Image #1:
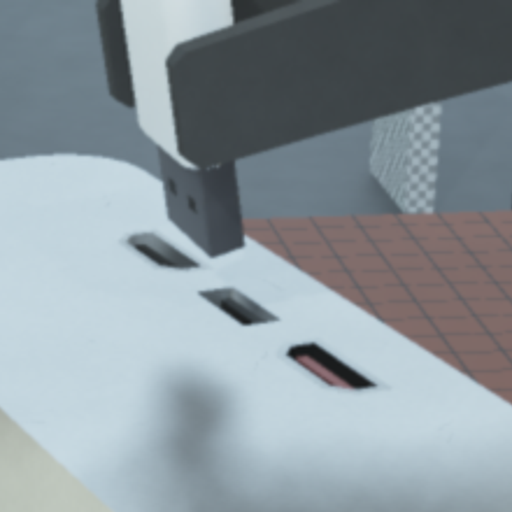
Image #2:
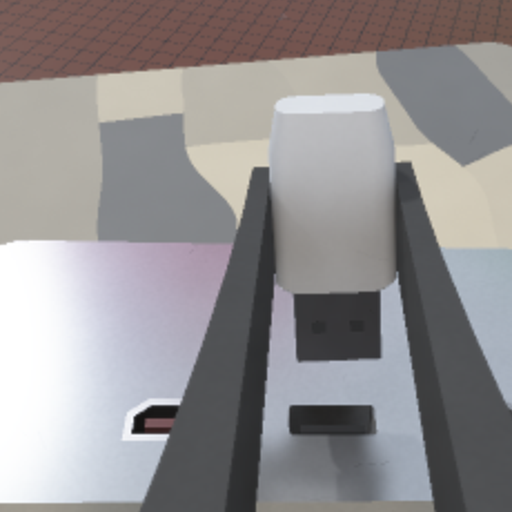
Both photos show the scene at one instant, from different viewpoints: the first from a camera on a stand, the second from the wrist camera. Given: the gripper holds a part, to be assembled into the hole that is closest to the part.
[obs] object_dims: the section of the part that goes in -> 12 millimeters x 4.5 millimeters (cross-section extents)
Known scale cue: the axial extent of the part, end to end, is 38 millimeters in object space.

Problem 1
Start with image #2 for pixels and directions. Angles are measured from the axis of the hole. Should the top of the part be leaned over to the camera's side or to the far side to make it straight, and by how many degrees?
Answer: To the camera's side, 12 degrees.
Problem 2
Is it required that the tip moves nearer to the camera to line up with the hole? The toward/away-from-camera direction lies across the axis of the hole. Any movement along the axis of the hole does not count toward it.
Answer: yes
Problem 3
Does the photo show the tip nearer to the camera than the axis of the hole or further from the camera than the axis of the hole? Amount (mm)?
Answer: further, 4.3 mm
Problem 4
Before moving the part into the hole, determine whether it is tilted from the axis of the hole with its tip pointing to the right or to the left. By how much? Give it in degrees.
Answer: right, 6 degrees
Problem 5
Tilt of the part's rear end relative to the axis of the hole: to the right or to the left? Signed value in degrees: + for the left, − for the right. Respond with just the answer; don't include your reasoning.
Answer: 6
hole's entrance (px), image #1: (238, 306)
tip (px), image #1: (206, 233)
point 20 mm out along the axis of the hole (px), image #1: (244, 138)
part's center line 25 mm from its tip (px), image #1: (178, 30)
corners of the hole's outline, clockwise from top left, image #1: (194, 291), (232, 286), (282, 320), (243, 326)
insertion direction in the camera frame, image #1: [-0.01, 0.90, 0.44]
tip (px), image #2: (338, 352)
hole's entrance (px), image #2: (332, 419)
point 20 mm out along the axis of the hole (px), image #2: (341, 319)
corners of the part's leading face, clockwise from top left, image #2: (297, 344), (379, 341), (381, 360), (296, 363)
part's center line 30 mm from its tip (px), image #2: (331, 159)
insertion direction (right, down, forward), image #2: [-0.06, 0.87, 0.49]
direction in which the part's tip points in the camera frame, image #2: [0.03, 0.95, 0.30]
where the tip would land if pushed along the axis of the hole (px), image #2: (334, 395)
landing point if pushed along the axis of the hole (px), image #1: (203, 309)
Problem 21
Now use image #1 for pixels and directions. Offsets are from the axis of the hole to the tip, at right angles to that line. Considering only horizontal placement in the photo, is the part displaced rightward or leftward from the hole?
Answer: It's displaced leftward.
